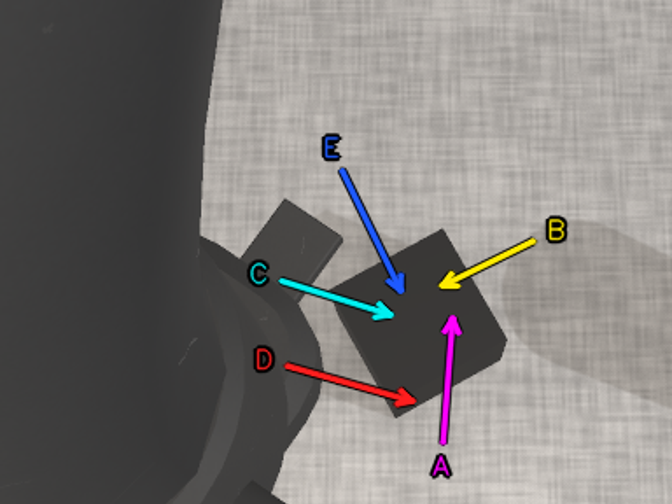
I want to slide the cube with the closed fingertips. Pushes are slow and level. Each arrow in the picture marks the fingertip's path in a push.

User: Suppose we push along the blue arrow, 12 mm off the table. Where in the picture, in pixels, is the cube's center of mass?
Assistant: (418, 326)

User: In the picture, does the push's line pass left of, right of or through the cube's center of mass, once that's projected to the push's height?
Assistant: Through it

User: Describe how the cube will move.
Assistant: It slides along with almost no turn.
